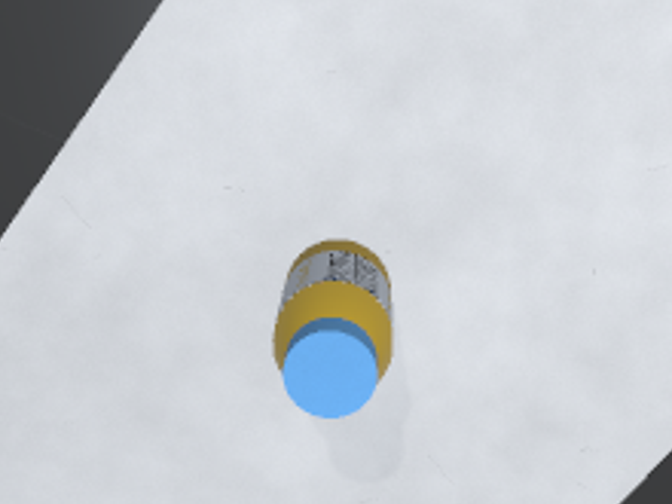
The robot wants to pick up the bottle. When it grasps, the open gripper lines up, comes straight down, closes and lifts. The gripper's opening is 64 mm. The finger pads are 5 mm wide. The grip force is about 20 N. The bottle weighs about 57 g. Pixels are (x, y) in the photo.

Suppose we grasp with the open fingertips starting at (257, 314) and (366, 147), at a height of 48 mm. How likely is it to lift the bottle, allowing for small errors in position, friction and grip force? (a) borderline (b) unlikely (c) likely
b
